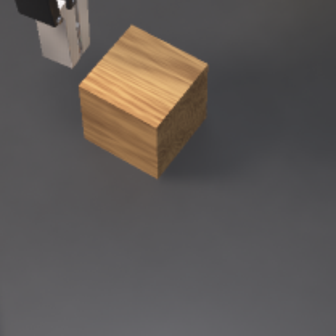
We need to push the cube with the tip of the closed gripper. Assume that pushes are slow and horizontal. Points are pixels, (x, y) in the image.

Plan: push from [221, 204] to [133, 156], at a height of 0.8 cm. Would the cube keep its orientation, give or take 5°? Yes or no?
No
